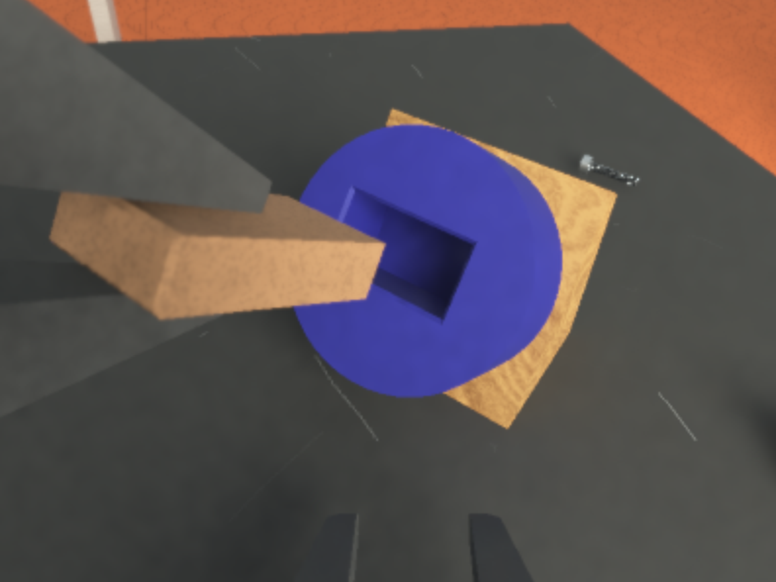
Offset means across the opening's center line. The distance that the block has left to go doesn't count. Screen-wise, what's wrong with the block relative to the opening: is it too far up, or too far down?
It's too far up on the screen.

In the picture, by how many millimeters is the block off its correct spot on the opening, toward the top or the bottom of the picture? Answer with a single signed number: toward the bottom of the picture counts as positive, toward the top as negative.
-1 mm

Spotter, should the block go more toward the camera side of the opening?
Yes

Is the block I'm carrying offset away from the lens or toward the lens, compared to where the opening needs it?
It's offset away from the lens.

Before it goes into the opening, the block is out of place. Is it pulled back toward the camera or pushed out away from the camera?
Pushed out

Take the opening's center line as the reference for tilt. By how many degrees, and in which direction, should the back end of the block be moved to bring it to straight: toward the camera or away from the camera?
6°, toward the camera
